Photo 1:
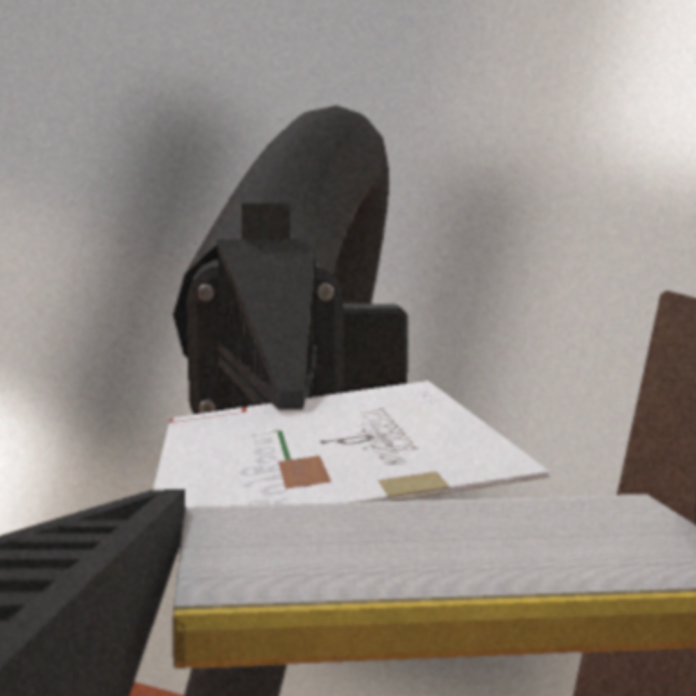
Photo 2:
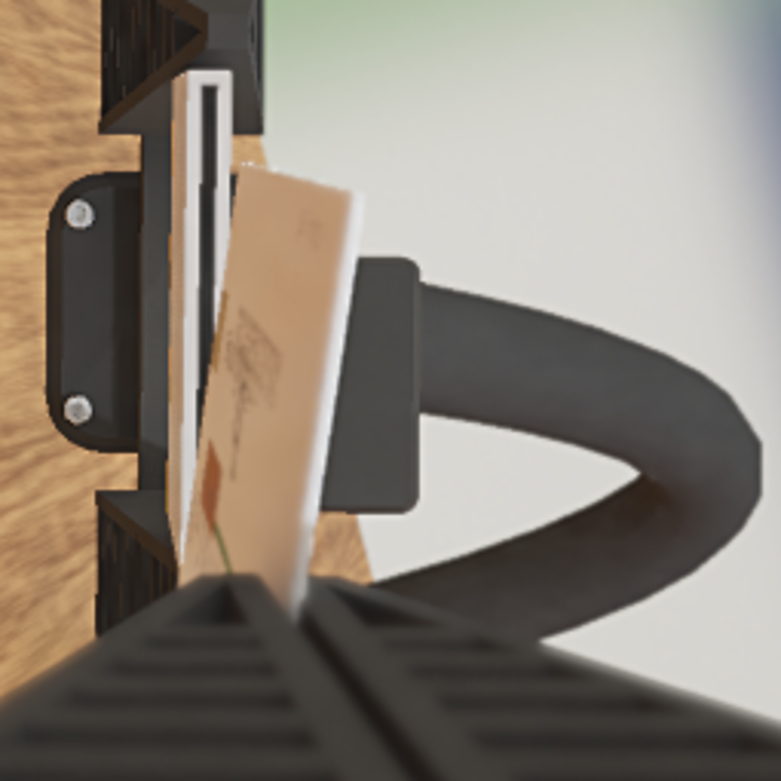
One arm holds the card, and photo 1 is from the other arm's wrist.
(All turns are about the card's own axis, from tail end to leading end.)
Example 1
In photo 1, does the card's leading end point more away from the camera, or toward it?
toward
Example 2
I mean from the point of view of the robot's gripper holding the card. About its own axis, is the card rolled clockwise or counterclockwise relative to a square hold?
clockwise
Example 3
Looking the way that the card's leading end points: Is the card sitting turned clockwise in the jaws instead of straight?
yes
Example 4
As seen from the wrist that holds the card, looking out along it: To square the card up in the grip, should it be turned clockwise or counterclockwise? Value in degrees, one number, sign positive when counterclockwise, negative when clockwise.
7
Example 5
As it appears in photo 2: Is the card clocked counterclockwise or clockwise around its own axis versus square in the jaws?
clockwise
